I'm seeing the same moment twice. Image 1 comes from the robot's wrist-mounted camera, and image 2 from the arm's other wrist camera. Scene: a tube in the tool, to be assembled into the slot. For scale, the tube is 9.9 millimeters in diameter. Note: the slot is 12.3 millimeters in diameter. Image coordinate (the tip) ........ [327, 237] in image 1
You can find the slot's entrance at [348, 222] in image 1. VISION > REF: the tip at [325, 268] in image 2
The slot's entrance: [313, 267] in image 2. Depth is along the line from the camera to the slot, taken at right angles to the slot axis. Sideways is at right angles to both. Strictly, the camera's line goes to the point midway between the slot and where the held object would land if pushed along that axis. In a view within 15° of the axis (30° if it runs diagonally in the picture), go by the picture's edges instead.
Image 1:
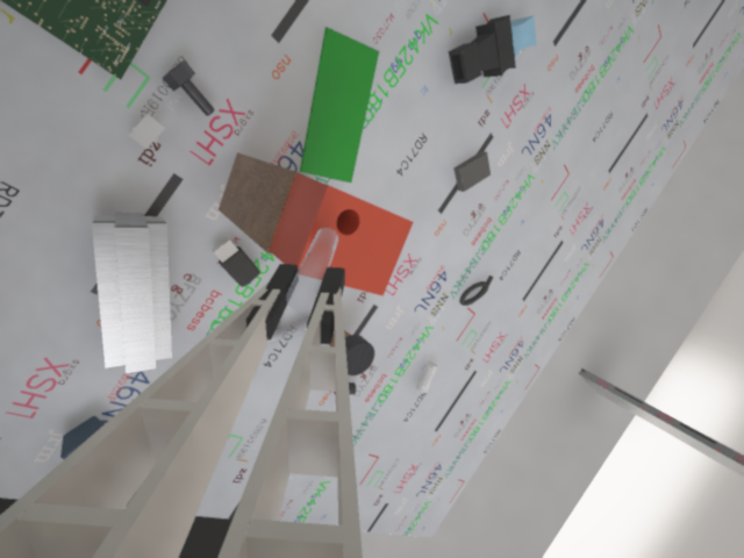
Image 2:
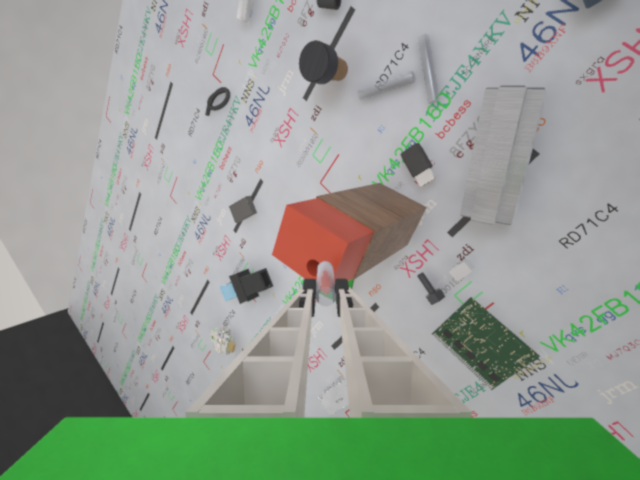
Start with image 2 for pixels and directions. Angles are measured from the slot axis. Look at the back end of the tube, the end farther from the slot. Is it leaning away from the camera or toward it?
Toward it
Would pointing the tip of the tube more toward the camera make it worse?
No
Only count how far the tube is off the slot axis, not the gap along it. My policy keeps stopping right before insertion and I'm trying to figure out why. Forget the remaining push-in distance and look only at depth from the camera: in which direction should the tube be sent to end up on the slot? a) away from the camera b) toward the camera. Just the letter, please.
a
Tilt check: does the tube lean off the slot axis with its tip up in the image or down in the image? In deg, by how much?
12.4° up
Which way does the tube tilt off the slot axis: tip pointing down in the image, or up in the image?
Up
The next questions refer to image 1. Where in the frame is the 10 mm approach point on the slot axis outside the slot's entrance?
[359, 227]
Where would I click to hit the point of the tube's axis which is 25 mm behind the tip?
[317, 261]
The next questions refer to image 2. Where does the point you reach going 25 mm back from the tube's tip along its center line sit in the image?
[325, 279]
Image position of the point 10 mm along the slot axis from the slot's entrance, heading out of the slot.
[304, 272]
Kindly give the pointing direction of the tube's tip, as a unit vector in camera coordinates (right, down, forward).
[0.00, -0.17, 0.98]
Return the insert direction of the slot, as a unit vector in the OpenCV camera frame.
[0.56, -0.23, 0.80]
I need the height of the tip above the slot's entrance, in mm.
6.6
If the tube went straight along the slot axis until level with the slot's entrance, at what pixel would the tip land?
[330, 265]
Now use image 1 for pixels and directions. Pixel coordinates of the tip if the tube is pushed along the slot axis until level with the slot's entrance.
[320, 234]
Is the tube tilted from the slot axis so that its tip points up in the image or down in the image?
Up
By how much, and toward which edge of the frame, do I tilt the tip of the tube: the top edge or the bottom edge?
20.9° toward the bottom edge
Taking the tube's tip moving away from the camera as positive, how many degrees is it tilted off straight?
28.0°
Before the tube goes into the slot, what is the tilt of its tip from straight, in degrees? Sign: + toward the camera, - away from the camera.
-28.0°
